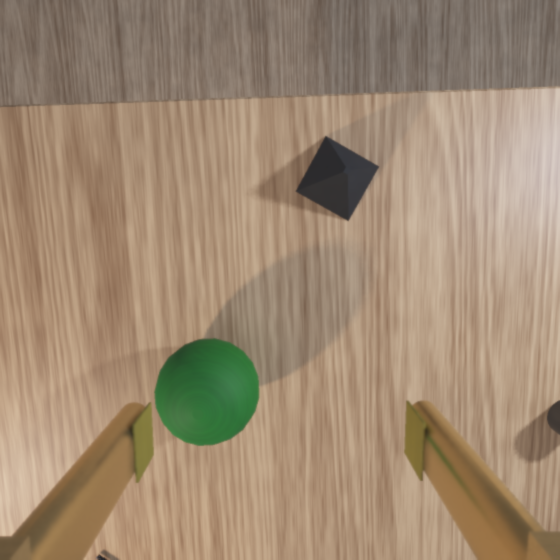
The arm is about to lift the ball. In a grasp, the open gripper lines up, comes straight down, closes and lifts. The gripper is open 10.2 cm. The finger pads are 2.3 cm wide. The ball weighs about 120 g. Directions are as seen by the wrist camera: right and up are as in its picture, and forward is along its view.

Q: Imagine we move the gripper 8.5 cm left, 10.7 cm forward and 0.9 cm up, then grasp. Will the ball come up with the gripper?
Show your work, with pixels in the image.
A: Open fingertips: (79, 354) and (229, 353)
Their height above the table: 4.4 cm
Way in: a finger hits the ball at (226, 379).
Answer: No.

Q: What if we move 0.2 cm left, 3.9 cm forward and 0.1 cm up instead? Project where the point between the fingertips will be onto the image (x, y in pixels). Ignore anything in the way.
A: (276, 396)

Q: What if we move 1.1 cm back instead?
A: (279, 438)
